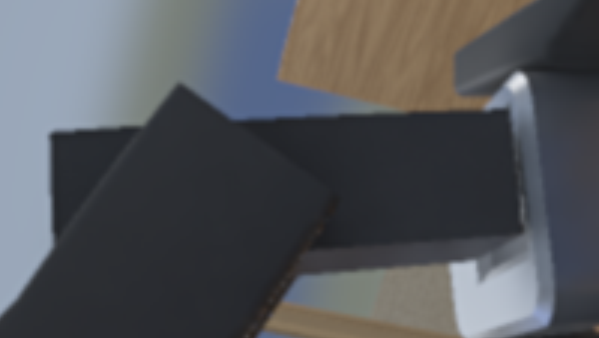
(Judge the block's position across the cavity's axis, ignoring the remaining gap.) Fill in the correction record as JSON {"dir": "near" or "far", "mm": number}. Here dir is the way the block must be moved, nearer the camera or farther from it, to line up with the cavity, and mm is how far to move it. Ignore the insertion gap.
{"dir": "far", "mm": 7}
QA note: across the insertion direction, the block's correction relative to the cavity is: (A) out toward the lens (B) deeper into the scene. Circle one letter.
B
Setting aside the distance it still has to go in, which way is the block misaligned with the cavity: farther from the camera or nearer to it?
Nearer
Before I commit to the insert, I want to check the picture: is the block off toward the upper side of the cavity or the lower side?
It's off toward the upper side in the picture.
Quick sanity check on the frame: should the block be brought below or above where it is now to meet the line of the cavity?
Below
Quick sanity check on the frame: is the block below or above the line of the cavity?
Above
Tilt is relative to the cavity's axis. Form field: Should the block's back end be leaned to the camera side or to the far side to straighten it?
The back end should be leaned 2° to the far side.
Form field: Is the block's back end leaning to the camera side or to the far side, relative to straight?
The back end leans 2° to the camera side.
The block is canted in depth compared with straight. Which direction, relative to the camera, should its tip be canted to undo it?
Toward the camera
